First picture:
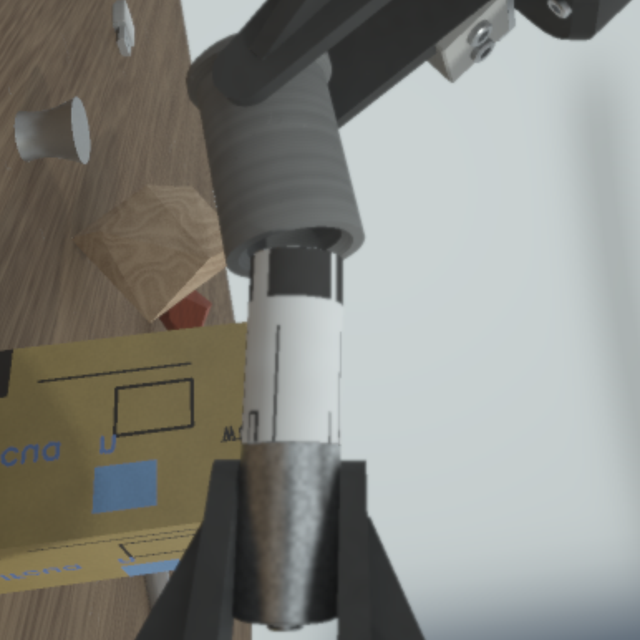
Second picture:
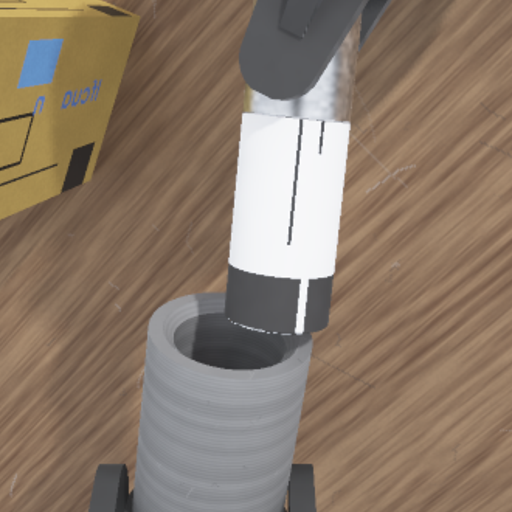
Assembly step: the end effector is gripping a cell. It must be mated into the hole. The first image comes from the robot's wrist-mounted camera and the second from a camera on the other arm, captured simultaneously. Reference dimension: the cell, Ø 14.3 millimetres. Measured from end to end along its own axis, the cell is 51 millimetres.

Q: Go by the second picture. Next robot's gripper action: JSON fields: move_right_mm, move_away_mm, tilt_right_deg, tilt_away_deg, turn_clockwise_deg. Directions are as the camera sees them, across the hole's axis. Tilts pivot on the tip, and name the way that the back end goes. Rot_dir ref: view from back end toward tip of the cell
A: {"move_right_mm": -5.9, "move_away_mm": 1.0, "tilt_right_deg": 2, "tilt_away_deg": -14, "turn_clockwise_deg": 0}
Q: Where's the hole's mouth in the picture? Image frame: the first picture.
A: (296, 251)
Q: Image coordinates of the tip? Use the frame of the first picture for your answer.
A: (297, 258)
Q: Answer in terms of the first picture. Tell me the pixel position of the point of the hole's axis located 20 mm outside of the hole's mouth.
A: (321, 371)
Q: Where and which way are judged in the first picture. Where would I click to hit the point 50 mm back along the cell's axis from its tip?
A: (285, 618)
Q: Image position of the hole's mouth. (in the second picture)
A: (231, 331)
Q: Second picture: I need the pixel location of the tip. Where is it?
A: (275, 320)
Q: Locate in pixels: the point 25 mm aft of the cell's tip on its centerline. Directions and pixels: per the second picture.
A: (294, 137)
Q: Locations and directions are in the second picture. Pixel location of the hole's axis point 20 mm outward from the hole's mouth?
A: (248, 198)
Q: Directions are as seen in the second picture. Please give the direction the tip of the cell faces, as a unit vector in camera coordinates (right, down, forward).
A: [-0.10, 0.99, 0.12]
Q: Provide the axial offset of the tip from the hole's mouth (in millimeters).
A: 3 mm
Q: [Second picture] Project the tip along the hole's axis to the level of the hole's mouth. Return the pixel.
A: (272, 341)
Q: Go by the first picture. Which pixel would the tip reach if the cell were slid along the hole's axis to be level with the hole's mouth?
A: (293, 238)
